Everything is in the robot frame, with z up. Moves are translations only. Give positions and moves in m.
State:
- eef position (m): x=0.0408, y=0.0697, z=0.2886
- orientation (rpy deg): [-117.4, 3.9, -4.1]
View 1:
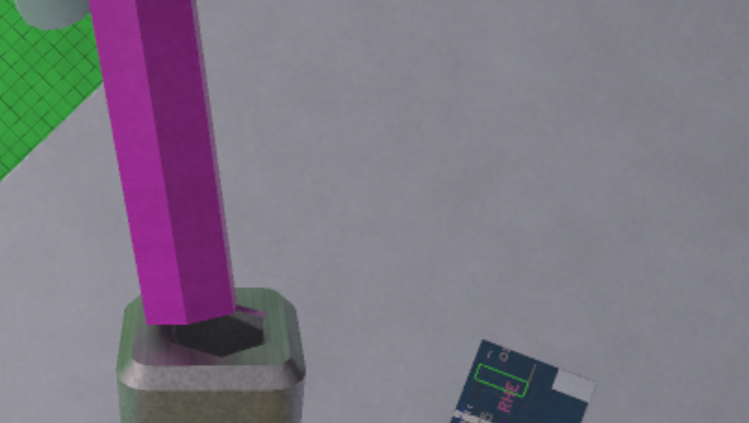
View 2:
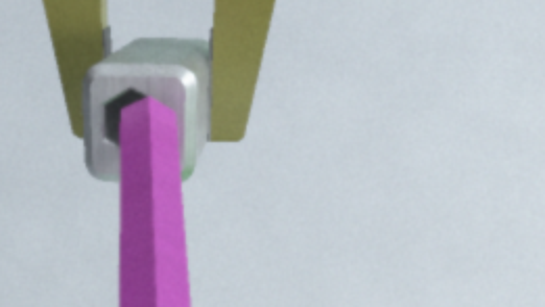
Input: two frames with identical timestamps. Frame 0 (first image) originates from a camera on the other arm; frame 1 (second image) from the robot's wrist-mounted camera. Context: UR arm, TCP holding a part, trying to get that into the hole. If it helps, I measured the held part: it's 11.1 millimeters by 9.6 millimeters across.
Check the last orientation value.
[-117.4, 3.9, -4.1]
